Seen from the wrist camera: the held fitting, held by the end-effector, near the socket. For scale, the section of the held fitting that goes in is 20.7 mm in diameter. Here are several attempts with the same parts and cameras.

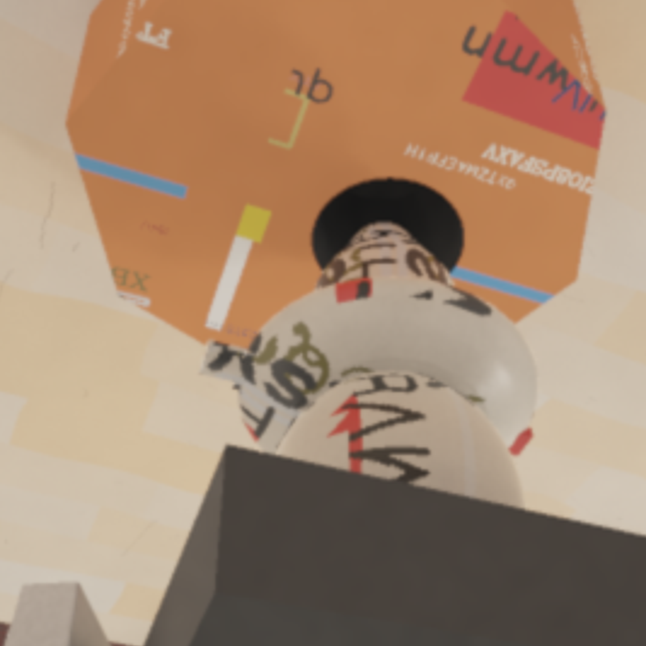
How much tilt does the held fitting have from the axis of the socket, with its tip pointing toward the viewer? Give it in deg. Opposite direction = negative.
0
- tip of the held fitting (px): (382, 246)
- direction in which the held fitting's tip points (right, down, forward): [-0.05, -0.82, 0.57]
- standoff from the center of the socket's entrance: 0.9 mm

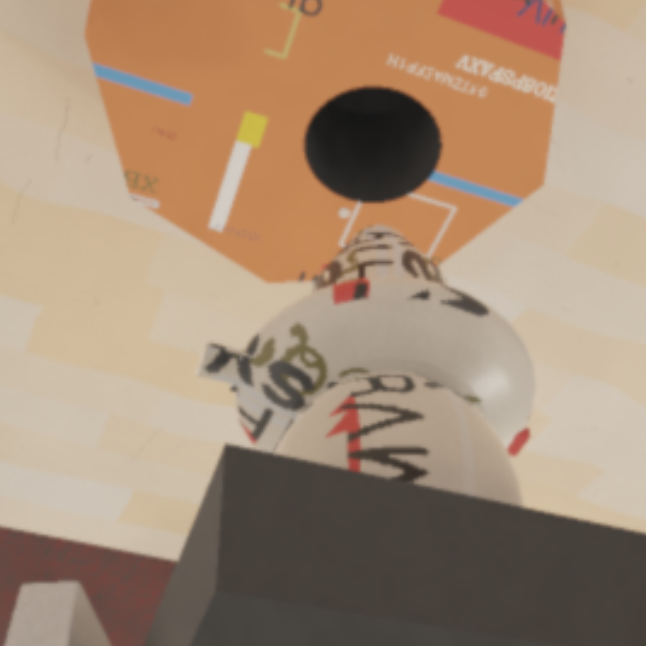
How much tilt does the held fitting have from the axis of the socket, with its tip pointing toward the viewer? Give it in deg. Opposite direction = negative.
-3
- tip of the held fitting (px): (378, 248)
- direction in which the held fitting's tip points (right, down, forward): [-0.06, -0.81, 0.58]
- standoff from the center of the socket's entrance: 28.3 mm

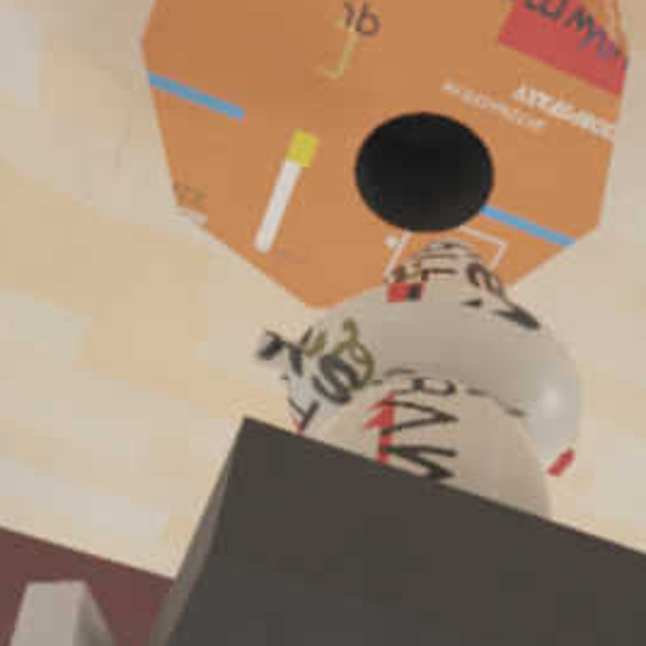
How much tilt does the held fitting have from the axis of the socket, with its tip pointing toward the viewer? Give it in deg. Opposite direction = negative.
-2
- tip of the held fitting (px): (449, 260)
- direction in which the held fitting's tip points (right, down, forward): [0.08, -0.79, 0.60]
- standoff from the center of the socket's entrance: 21.0 mm

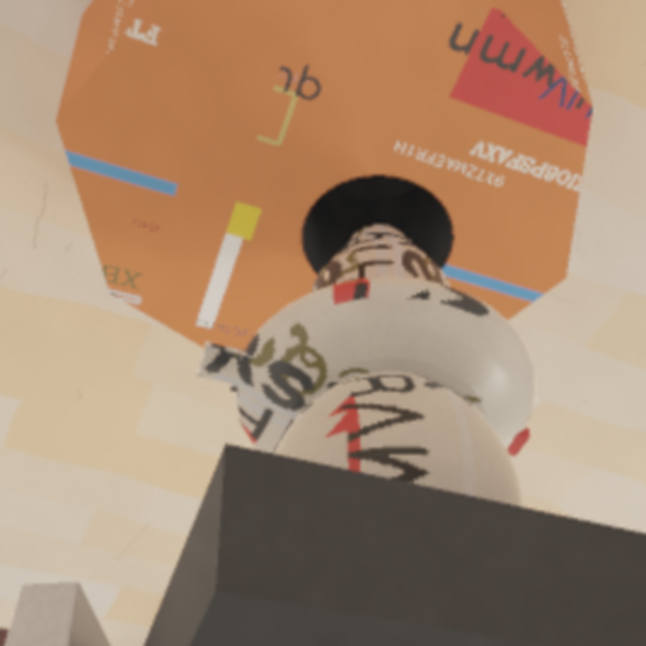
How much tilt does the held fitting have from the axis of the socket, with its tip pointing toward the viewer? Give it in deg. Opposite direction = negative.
0
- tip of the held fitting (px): (378, 248)
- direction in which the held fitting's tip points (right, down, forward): [-0.06, -0.81, 0.58]
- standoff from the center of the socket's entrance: 2.0 mm

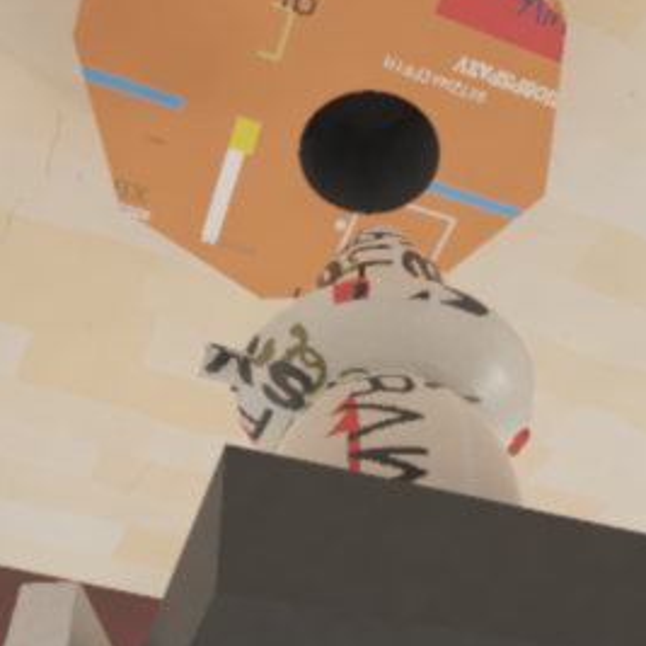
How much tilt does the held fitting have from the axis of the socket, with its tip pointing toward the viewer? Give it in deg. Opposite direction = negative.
0
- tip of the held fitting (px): (378, 248)
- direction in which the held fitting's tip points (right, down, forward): [-0.06, -0.81, 0.58]
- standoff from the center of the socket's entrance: 23.3 mm

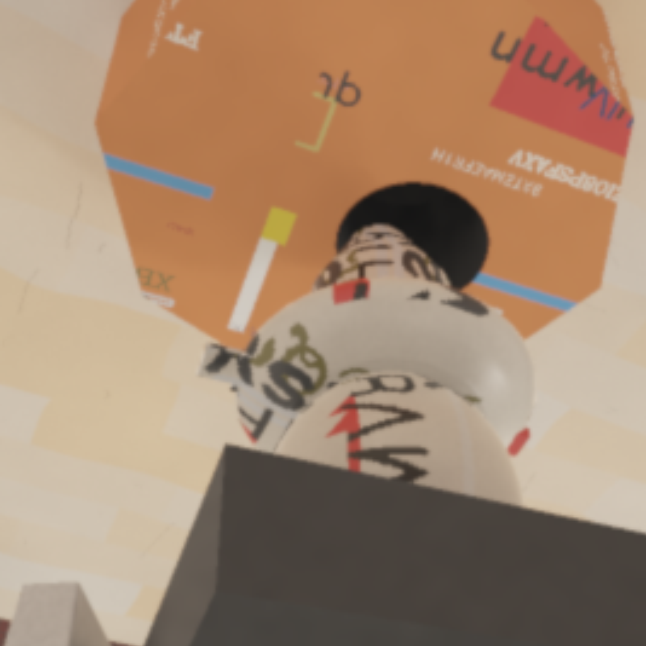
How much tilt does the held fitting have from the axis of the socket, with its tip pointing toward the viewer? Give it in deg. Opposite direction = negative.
0
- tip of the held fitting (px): (378, 248)
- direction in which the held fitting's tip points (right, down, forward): [-0.06, -0.81, 0.58]
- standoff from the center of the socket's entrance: 0.3 mm

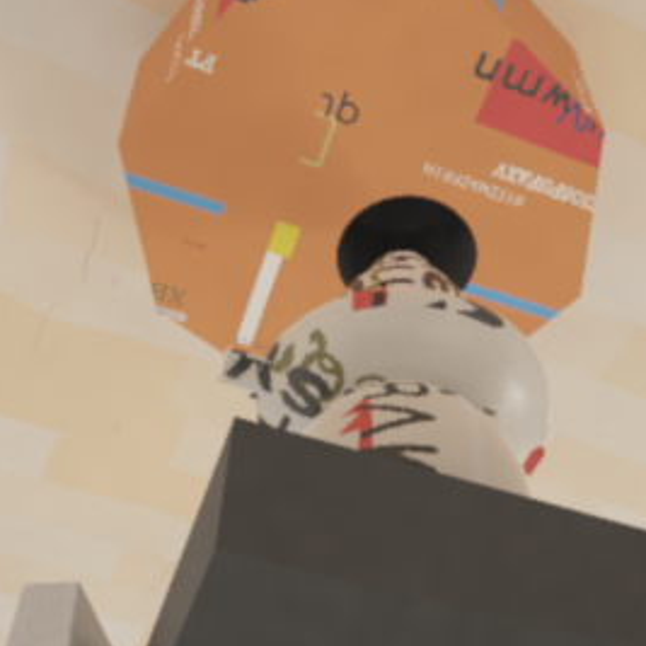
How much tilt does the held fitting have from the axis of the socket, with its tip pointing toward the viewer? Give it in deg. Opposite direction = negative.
1
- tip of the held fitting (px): (402, 274)
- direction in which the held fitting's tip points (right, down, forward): [-0.02, -0.77, 0.64]
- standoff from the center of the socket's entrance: 10.4 mm

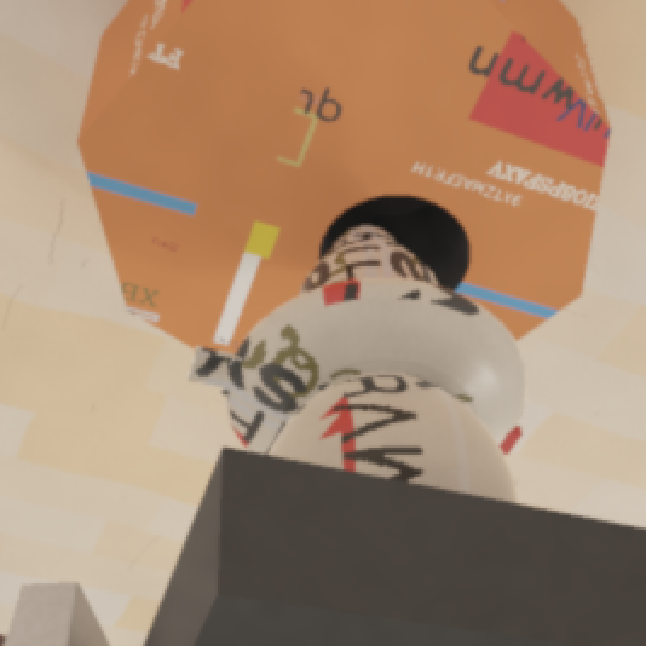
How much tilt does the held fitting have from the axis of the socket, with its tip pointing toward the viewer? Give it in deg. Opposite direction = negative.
0
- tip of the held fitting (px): (365, 249)
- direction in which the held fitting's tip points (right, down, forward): [-0.09, -0.81, 0.58]
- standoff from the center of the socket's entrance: 0.3 mm
